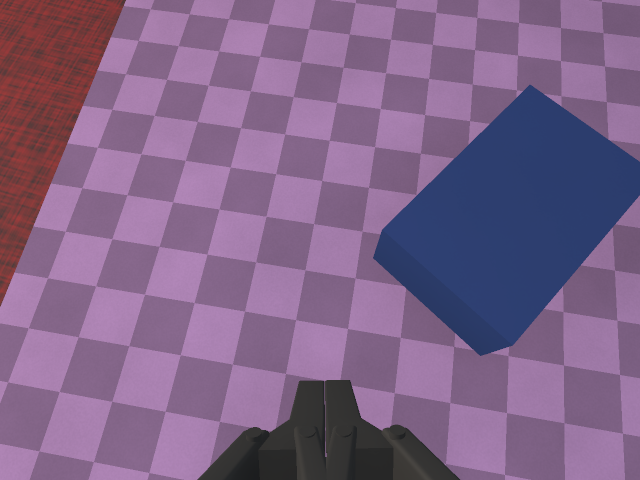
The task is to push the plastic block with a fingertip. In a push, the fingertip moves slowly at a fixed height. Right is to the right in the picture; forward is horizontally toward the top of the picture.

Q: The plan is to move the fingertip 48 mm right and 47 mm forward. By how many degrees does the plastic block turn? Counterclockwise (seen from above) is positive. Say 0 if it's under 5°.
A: 0

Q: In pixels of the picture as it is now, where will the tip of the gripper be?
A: (447, 280)

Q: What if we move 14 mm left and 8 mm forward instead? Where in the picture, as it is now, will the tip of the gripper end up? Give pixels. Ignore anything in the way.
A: (286, 383)

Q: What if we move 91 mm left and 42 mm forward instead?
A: (91, 293)
